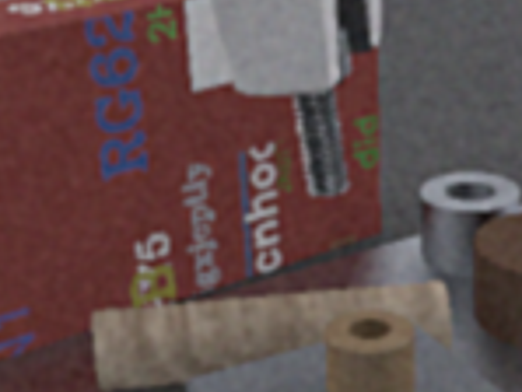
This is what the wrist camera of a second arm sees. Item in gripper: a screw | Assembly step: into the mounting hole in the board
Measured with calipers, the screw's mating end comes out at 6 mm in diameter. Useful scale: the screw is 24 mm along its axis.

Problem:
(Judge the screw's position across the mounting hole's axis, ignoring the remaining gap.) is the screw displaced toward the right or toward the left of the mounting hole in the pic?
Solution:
toward the left

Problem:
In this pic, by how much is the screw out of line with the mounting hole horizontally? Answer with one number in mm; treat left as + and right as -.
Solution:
+5.5 mm

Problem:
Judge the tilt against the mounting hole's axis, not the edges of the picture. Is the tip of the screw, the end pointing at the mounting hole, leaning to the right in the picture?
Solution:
Yes

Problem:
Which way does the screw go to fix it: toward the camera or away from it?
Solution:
Toward the camera, 2.9 mm.

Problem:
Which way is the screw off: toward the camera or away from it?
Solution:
Away from the camera, 2.9 mm.
